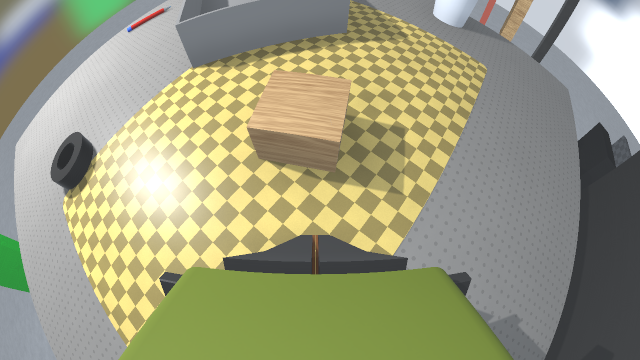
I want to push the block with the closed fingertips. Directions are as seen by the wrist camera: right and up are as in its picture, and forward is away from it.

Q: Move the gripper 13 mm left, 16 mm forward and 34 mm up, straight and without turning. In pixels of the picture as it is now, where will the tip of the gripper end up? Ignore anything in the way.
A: (293, 183)

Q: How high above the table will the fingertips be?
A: 14 mm

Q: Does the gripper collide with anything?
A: No

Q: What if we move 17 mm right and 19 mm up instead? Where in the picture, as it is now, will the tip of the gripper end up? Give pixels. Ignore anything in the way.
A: (347, 211)
